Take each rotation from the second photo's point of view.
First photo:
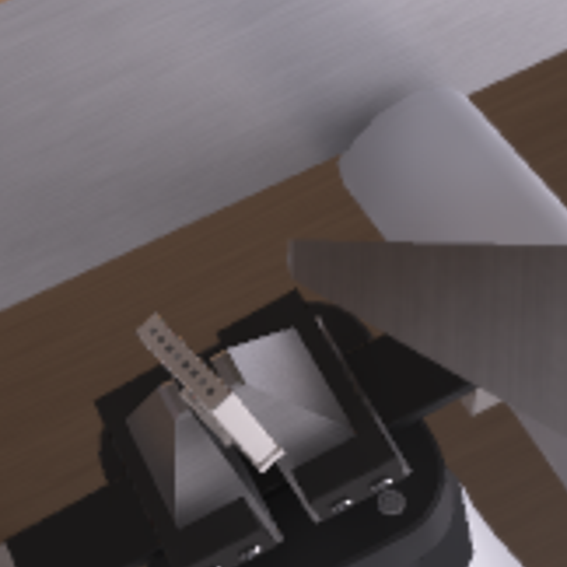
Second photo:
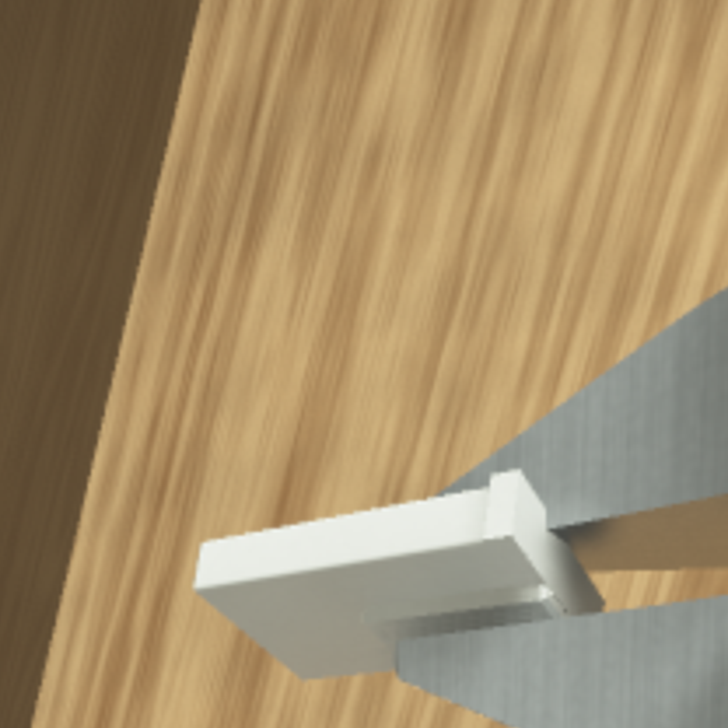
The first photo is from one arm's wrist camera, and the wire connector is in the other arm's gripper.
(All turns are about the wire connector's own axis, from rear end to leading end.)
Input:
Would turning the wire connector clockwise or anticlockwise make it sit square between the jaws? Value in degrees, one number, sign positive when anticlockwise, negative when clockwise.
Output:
+15
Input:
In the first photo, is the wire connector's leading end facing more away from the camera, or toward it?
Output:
Toward
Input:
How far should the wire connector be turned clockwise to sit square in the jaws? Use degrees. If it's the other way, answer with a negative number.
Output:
-15
